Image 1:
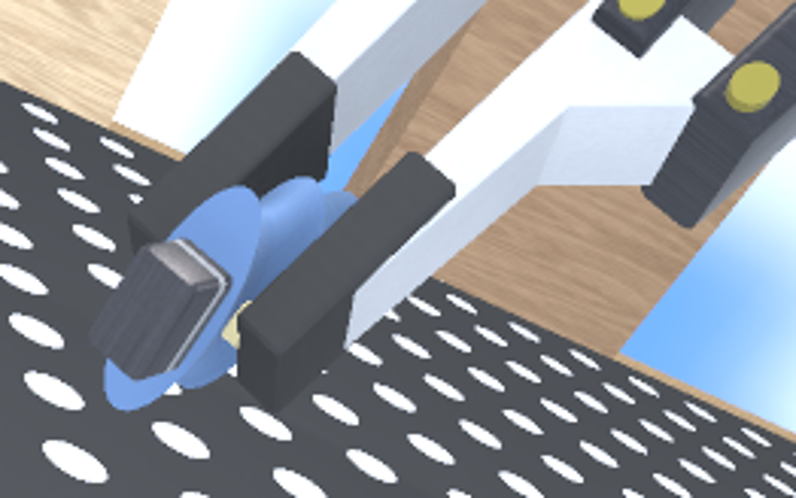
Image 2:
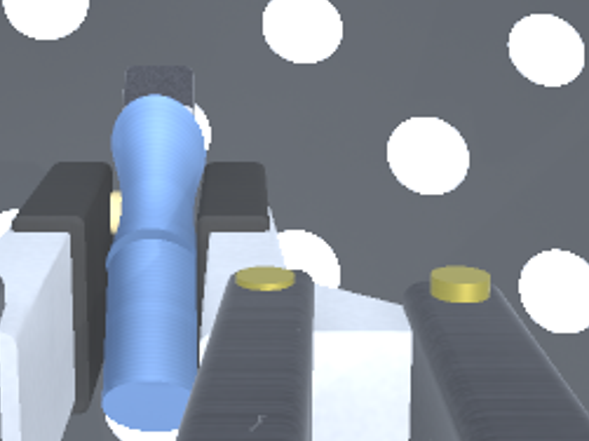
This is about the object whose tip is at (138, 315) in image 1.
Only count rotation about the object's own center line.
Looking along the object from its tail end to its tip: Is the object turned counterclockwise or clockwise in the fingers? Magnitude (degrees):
Clockwise, 2°
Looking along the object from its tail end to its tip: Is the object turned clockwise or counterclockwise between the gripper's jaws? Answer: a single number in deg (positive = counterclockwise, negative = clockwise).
-2
